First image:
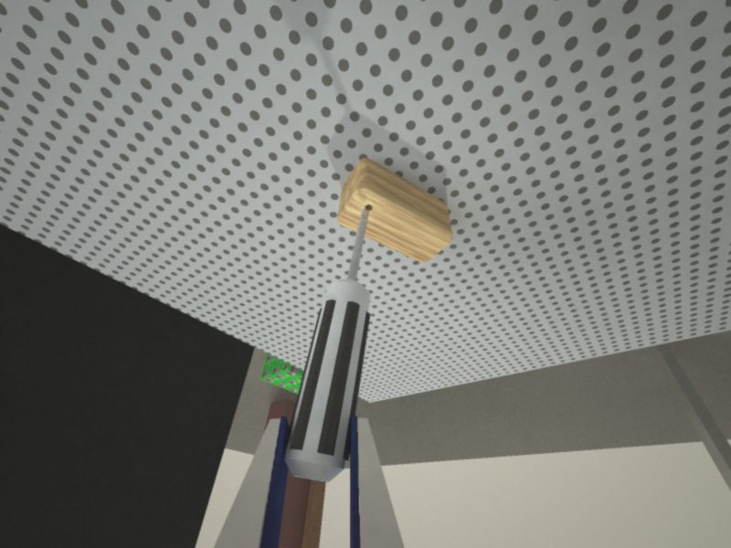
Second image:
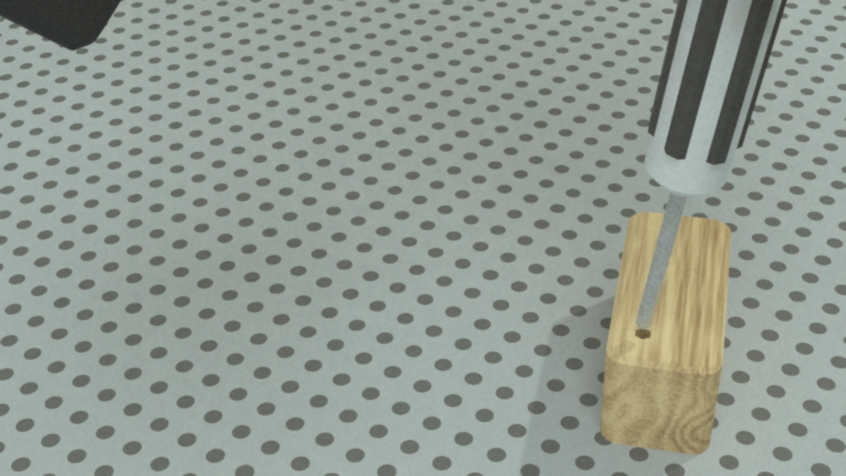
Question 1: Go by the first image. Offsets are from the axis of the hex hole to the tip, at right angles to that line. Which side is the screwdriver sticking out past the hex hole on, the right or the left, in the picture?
left
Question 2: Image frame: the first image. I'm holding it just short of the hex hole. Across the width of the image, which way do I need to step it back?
To the right.
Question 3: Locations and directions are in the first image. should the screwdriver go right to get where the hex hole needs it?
yes
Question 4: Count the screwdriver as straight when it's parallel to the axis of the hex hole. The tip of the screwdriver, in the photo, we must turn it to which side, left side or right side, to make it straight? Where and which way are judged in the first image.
left
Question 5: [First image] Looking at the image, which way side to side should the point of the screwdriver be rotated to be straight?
Left
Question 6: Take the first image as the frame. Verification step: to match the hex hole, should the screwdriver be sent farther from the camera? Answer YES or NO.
YES
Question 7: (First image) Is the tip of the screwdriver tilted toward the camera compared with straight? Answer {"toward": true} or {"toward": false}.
{"toward": true}
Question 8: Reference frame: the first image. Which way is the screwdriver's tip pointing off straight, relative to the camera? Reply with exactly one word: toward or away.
toward
